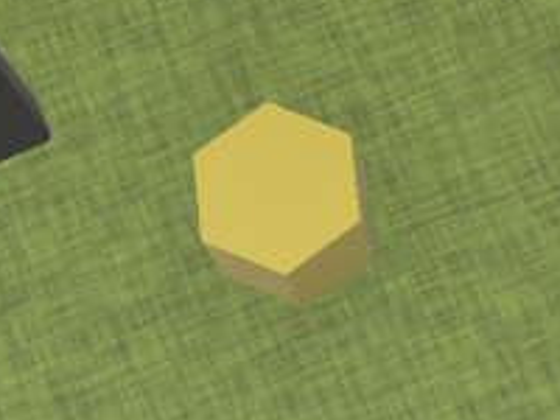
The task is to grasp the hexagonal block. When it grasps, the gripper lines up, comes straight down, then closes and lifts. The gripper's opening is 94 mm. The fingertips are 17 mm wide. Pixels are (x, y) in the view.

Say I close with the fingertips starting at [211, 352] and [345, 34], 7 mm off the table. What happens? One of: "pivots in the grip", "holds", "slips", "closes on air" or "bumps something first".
holds
